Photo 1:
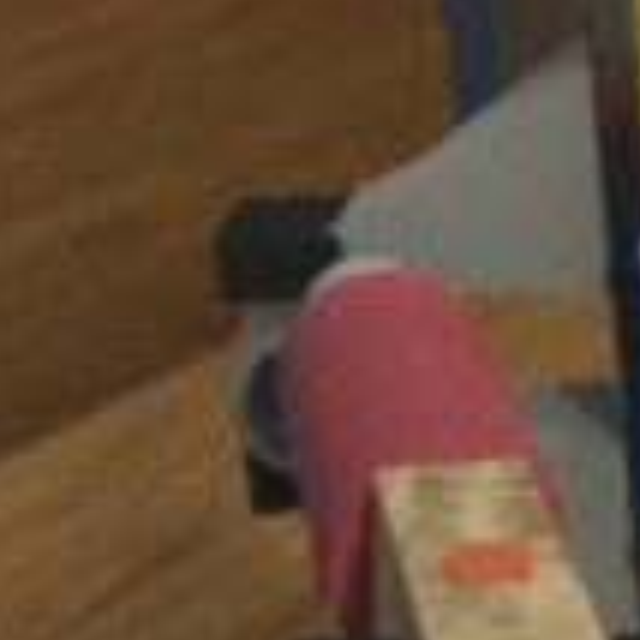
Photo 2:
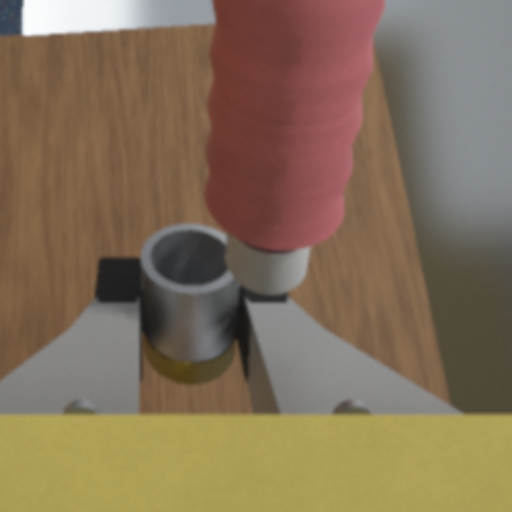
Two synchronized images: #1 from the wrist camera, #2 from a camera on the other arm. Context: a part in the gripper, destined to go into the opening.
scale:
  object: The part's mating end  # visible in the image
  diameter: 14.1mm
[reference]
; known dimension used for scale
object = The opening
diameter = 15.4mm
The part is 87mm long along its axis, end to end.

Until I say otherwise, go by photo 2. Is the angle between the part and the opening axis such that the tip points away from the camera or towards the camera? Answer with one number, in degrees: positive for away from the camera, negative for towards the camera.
+8
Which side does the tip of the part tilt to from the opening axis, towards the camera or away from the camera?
away
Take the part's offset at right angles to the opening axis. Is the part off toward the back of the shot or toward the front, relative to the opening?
Toward the front
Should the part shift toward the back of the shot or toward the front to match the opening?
Toward the back
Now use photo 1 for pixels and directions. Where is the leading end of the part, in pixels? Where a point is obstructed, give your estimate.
(362, 312)
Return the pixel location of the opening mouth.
(309, 401)
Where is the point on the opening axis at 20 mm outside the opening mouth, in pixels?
(303, 481)
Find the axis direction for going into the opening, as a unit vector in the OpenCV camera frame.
[-0.04, -0.24, 0.97]
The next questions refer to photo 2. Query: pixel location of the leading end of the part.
(265, 262)
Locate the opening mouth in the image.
(190, 256)
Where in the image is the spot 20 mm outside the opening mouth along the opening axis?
(191, 168)
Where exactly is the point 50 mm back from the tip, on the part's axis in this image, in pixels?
(293, 10)
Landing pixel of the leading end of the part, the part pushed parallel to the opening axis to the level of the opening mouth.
(263, 285)
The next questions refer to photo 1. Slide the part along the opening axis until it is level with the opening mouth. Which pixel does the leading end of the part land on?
(362, 294)
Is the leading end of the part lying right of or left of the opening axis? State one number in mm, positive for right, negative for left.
+6
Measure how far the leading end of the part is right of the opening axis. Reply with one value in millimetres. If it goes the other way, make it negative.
+6
